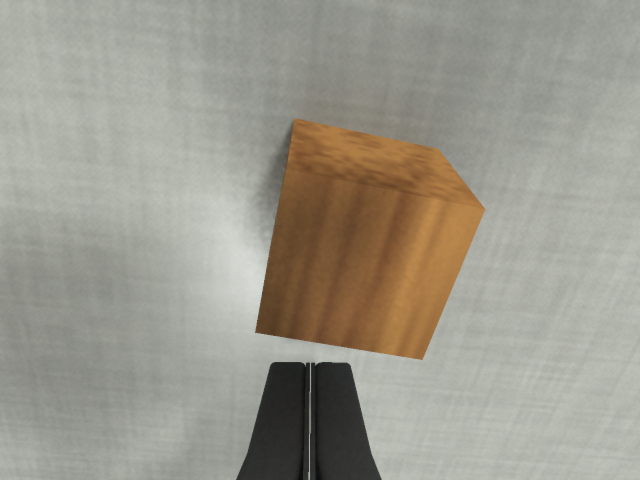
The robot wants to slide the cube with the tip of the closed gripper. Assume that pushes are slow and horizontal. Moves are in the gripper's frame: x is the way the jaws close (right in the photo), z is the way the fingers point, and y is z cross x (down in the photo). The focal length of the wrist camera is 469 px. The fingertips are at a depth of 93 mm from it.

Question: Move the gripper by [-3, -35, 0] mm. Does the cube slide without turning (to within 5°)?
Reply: No

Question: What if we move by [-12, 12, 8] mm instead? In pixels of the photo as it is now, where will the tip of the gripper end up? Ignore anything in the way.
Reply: [258, 404]
